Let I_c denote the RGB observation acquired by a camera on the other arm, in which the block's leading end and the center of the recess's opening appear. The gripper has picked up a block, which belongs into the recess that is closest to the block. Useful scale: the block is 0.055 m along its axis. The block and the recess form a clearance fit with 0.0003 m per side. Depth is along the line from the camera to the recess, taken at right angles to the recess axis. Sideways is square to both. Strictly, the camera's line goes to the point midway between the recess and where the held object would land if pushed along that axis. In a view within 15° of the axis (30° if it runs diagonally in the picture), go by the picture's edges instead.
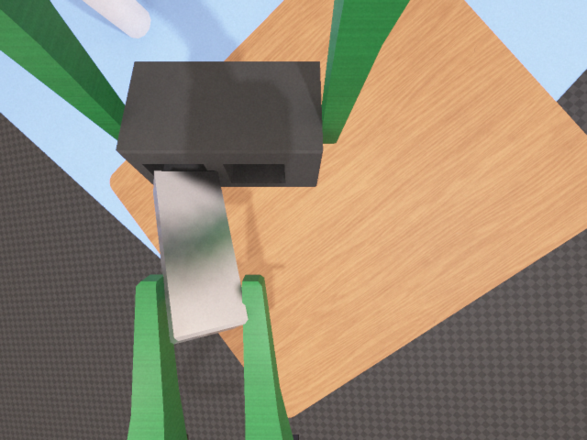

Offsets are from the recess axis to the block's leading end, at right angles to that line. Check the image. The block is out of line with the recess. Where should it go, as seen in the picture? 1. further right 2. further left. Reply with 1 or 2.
2
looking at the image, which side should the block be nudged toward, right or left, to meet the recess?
left
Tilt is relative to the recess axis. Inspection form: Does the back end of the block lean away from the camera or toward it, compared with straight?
The back end leans 7.8° toward the camera.
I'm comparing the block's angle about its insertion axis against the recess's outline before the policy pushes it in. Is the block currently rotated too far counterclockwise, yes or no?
No.
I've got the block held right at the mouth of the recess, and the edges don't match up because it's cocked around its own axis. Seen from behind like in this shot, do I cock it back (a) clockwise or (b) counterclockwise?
b
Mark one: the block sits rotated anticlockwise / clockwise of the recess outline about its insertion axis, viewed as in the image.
clockwise
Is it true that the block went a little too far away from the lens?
No
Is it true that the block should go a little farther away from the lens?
Yes
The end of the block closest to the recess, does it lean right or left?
It leans left.
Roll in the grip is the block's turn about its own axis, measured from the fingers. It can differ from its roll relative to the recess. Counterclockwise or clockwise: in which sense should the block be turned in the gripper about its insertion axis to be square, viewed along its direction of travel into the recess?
Counterclockwise
